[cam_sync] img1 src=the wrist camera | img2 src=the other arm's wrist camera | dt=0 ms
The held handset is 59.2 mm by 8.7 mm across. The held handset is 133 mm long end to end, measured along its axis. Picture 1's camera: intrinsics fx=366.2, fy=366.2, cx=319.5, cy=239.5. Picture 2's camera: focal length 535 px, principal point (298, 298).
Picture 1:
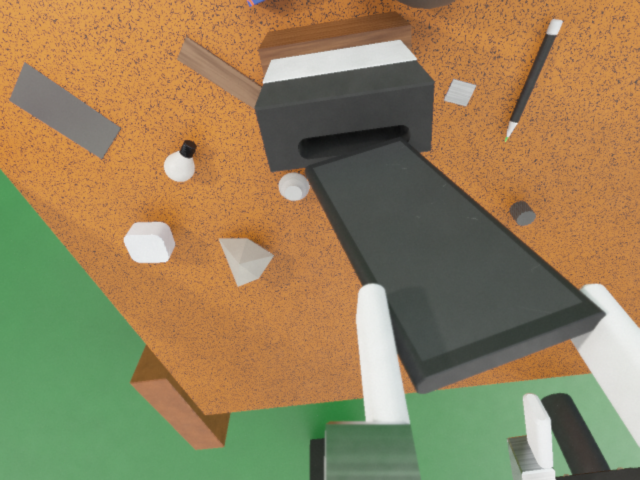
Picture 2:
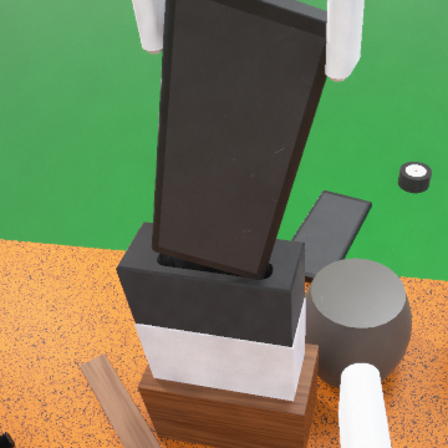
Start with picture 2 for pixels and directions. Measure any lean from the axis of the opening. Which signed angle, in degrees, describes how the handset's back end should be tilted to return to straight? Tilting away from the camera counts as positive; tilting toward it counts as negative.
+7°

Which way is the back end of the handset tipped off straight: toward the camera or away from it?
The back end is tipped toward the camera.

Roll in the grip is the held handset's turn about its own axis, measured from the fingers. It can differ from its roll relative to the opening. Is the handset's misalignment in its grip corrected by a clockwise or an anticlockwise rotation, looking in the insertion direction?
Clockwise

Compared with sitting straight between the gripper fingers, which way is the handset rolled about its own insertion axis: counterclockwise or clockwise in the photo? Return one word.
counterclockwise

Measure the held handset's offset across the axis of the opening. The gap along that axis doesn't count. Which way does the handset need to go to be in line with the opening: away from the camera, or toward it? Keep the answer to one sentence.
It needs to go away from the camera.

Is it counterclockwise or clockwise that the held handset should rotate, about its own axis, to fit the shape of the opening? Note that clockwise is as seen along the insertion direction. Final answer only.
clockwise

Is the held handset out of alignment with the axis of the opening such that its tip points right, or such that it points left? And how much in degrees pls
13 degrees left

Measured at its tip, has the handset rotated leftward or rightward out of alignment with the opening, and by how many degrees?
Leftward, 13°
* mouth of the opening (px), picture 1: (353, 142)
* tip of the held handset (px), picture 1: (355, 157)
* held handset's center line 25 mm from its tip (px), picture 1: (371, 178)
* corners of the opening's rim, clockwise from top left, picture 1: (296, 139), (410, 123), (410, 145), (300, 160)
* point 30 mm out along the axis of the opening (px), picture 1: (358, 167)
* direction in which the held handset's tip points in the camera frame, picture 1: [-0.26, -0.59, 0.77]
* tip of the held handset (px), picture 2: (209, 260)
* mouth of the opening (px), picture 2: (214, 263)
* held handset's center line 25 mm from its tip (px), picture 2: (215, 226)
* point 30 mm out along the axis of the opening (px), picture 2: (207, 220)
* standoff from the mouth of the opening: 8 mm
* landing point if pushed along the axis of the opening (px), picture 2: (210, 271)
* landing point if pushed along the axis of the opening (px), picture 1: (353, 151)

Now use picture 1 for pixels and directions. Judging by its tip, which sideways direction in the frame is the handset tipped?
Left

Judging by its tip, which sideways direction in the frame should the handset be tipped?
Right
